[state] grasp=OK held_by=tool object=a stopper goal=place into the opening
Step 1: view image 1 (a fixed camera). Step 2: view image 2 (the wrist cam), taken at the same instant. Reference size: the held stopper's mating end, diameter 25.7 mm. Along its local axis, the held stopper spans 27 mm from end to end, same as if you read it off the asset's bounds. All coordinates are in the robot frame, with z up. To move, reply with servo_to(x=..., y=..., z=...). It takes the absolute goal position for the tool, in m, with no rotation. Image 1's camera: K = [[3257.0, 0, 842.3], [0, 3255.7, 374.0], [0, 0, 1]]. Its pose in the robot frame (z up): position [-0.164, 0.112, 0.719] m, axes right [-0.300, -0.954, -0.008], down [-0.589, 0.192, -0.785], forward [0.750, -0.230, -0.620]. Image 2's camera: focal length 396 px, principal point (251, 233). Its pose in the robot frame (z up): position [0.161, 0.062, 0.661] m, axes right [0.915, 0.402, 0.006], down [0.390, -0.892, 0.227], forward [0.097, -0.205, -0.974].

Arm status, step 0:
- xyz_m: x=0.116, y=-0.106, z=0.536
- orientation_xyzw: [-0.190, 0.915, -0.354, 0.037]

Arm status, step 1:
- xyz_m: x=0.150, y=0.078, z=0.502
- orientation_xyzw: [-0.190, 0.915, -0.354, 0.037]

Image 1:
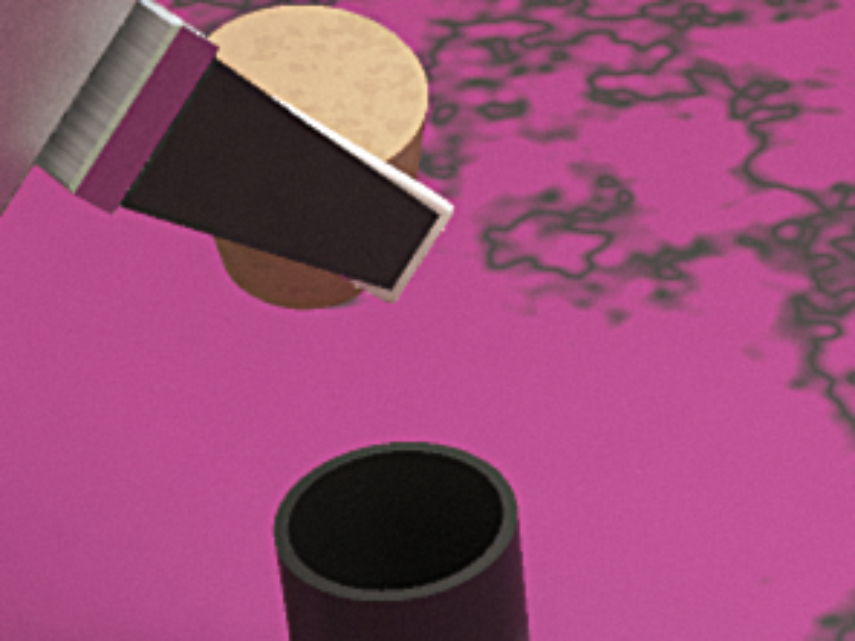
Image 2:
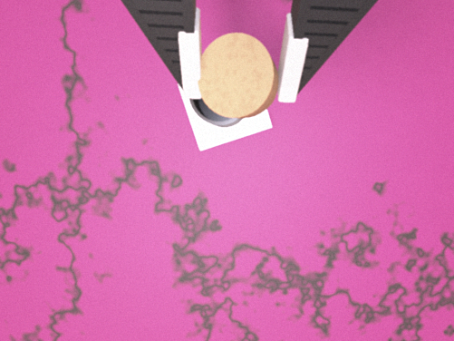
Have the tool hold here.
servo_to(x=0.150, y=0.078, z=0.502)
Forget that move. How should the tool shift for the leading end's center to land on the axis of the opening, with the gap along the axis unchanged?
servo_to(x=0.134, y=0.073, z=0.502)
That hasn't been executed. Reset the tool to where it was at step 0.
servo_to(x=0.116, y=-0.106, z=0.536)
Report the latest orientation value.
[-0.190, 0.915, -0.354, 0.037]
